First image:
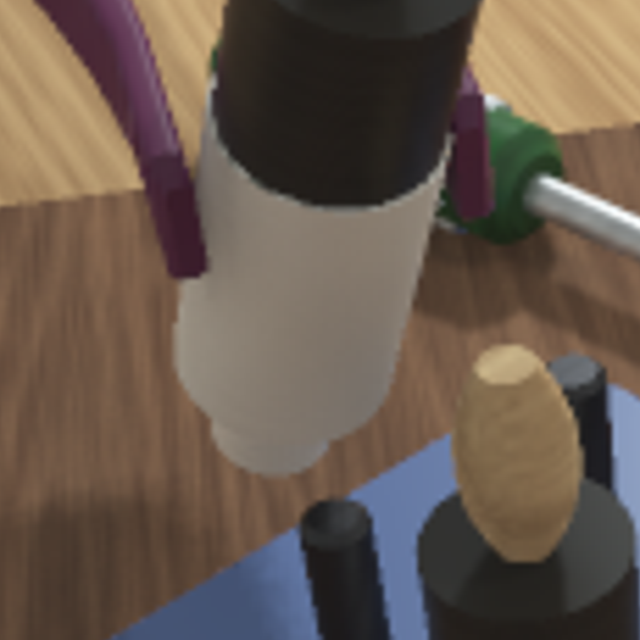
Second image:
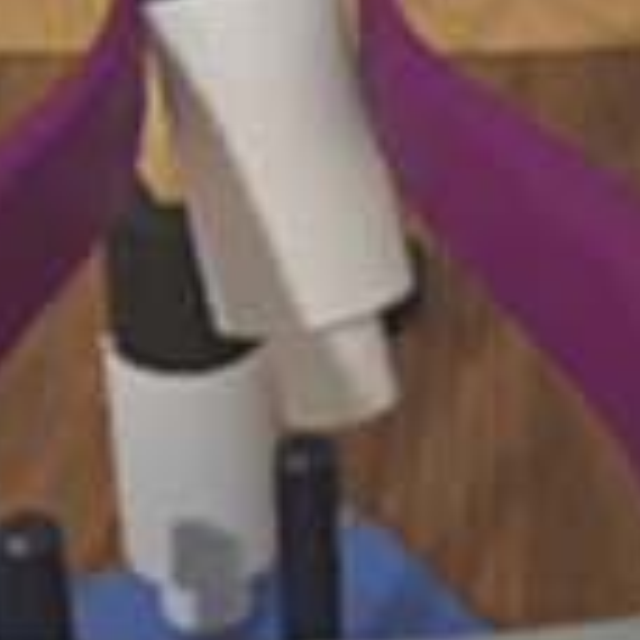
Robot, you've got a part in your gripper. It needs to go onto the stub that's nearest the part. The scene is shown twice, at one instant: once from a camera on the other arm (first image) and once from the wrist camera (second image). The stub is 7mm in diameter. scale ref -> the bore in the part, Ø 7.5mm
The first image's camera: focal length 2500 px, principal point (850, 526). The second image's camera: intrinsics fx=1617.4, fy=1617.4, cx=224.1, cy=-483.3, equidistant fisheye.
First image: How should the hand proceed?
Swing the part's top 12.2 degrees left and 17.3 degrees away from the camera, pivoting on its bottom. Shift the part 4 mm right and 5 mm towards the camera. Then slide it straight on.

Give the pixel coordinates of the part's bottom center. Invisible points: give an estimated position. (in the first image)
(271, 427)

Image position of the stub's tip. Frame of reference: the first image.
(333, 515)

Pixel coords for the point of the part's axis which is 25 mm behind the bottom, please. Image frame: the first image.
(302, 266)

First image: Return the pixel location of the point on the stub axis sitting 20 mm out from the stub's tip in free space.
(303, 354)

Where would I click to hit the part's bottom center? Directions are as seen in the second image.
(342, 409)

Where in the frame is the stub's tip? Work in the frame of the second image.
(304, 444)

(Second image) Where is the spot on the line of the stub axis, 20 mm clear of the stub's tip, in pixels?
(299, 285)

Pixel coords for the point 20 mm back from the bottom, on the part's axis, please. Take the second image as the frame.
(295, 223)

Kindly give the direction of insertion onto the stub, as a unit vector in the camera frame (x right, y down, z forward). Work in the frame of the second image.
[0.05, 1.00, 0.06]

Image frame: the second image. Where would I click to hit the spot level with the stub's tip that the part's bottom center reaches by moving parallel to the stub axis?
(343, 471)

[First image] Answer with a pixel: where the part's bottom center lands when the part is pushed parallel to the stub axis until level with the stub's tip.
(283, 489)
